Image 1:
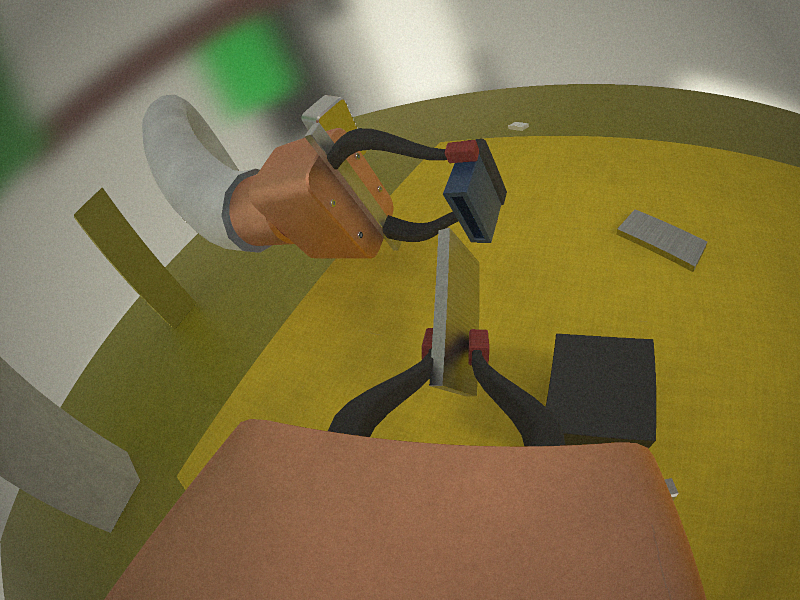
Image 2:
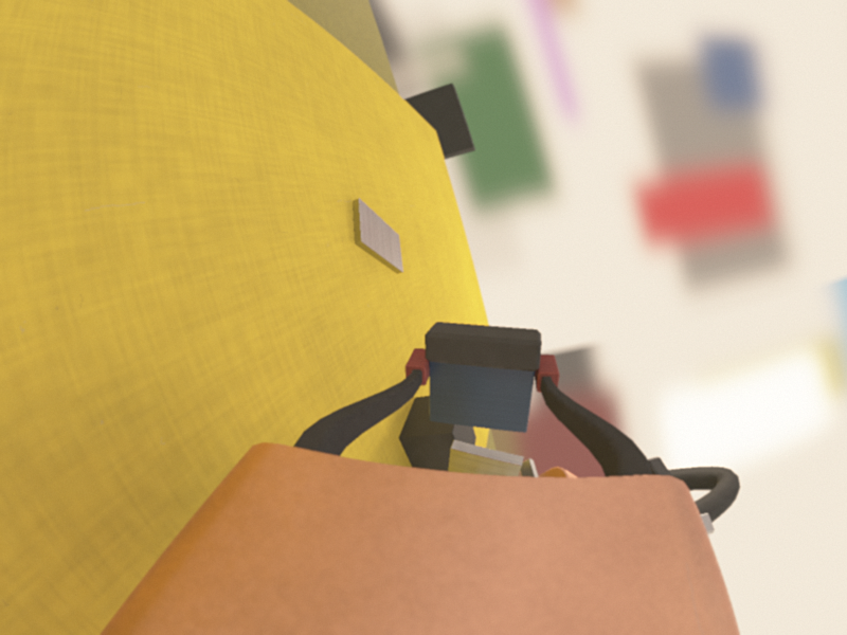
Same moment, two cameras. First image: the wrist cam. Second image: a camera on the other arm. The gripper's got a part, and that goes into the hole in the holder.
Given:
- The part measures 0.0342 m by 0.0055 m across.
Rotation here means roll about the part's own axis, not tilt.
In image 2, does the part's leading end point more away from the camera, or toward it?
toward
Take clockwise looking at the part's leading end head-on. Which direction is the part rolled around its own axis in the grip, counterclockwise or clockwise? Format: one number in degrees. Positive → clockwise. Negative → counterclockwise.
24
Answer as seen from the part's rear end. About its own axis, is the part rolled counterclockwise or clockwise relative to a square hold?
counterclockwise
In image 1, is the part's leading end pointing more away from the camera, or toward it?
away
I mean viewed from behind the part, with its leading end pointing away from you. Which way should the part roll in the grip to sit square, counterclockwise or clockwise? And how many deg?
clockwise, 24°
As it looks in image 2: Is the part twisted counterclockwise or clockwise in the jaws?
clockwise
